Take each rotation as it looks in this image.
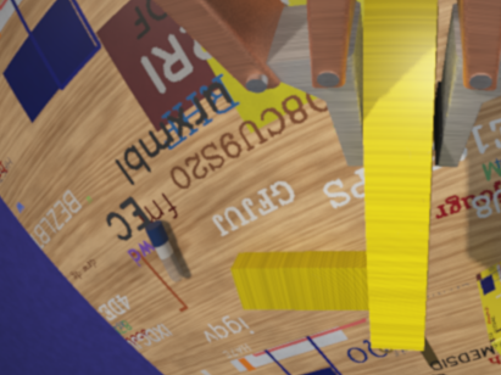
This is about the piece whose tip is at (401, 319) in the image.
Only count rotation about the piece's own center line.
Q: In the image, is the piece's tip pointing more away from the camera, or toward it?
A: Away

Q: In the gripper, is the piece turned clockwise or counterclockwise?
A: Clockwise
